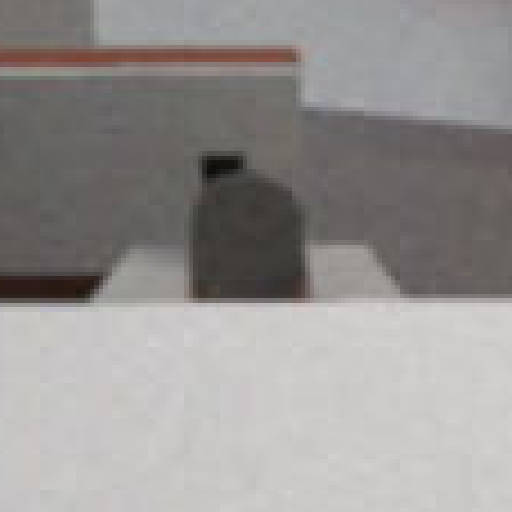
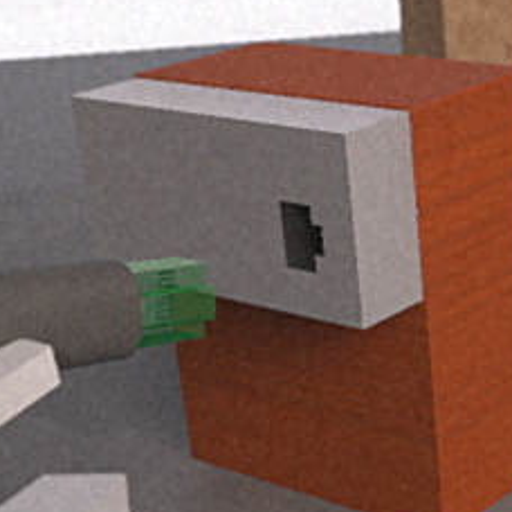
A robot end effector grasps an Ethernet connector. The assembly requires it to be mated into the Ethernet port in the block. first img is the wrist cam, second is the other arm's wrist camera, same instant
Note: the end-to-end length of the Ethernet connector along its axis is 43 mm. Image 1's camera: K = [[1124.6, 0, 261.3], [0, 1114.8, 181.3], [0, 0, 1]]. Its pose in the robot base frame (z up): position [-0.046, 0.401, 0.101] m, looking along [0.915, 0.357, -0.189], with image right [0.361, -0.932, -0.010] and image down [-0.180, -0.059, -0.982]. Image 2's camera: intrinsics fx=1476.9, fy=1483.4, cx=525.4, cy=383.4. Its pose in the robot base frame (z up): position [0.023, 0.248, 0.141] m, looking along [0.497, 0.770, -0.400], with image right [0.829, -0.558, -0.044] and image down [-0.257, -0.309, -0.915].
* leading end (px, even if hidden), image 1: (252, 230)
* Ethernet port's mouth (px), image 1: (222, 188)
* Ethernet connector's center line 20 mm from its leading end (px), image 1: (250, 235)
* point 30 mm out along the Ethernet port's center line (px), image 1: (216, 229)
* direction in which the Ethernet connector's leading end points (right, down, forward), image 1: [0.00, 0.01, 1.00]
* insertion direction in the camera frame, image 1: [0.00, -0.19, 0.98]
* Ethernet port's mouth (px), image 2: (298, 237)
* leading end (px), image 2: (191, 296)
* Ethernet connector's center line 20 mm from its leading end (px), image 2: (88, 312)
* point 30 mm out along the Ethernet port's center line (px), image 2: (168, 290)
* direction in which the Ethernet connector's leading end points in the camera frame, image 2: [0.57, -0.16, 0.81]
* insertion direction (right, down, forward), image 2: [0.57, -0.35, 0.74]
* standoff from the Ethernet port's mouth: 30.0 mm
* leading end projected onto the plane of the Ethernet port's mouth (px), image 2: (320, 242)
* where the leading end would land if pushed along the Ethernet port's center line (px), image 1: (253, 189)
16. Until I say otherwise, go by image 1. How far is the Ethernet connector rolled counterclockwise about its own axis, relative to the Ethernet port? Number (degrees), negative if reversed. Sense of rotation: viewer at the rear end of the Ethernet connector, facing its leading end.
0
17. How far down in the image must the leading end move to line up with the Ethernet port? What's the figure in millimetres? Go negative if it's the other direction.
-0.2
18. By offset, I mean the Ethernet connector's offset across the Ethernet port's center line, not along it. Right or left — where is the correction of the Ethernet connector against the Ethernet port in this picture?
Left
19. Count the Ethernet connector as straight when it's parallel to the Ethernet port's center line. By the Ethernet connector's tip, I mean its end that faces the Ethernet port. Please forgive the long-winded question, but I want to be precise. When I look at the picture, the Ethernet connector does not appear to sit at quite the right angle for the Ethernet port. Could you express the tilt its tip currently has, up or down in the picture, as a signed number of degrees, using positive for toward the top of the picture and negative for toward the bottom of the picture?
-12°
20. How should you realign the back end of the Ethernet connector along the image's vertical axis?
Tilt it down
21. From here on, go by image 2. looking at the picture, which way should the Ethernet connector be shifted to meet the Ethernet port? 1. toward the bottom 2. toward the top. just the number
2
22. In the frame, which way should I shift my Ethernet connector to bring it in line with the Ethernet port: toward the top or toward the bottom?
top
